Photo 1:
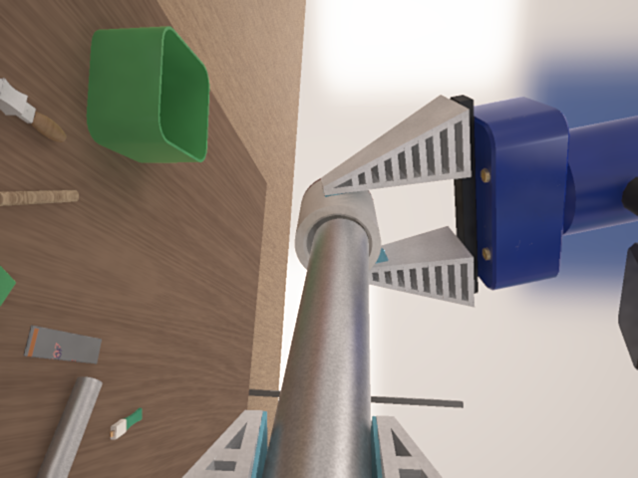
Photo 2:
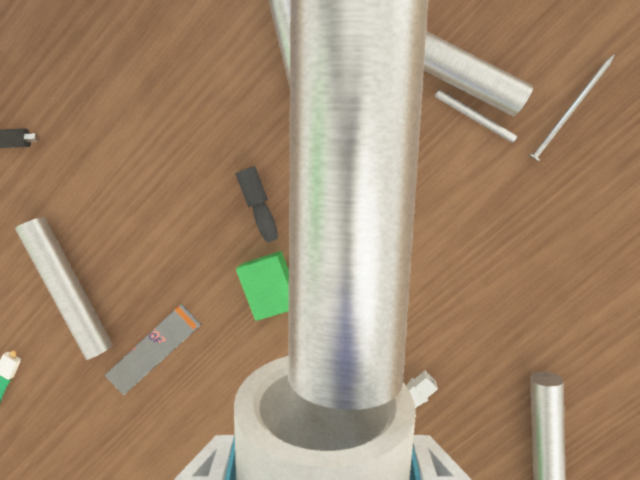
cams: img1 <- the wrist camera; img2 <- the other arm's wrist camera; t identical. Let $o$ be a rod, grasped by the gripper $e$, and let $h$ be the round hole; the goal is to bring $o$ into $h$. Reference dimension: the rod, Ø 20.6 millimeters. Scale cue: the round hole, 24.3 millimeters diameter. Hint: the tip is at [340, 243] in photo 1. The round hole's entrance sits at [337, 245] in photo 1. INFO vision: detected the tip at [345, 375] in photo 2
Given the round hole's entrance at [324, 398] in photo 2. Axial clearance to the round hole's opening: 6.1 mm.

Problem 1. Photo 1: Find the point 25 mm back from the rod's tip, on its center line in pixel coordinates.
[337, 280]
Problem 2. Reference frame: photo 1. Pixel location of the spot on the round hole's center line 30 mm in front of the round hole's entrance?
[338, 287]
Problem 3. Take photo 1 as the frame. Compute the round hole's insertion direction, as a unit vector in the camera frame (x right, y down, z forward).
[0.03, -0.43, 0.90]
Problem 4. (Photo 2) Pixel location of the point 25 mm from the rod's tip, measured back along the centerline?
[350, 241]
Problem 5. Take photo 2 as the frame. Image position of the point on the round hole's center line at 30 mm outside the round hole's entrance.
[329, 246]
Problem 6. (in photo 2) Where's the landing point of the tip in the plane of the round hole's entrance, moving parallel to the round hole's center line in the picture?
[343, 405]
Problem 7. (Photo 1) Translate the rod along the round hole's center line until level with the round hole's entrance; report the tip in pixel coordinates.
[340, 236]
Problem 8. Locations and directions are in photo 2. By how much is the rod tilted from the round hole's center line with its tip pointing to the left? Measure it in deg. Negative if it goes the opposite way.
0
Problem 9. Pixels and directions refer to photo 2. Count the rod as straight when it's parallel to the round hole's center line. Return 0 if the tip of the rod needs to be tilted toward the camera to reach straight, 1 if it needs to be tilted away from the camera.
1
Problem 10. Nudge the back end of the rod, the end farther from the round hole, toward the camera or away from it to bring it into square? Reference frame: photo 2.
Toward the camera
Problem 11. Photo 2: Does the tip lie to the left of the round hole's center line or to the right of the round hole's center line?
Right
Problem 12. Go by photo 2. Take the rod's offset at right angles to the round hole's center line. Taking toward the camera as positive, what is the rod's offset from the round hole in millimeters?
2 mm
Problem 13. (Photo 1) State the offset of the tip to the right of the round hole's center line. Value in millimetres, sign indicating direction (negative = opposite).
1
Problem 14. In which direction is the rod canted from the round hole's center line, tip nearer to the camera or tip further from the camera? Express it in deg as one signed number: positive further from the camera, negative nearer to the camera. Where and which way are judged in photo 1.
-1
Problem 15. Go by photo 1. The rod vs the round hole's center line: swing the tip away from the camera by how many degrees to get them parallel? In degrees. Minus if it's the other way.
1
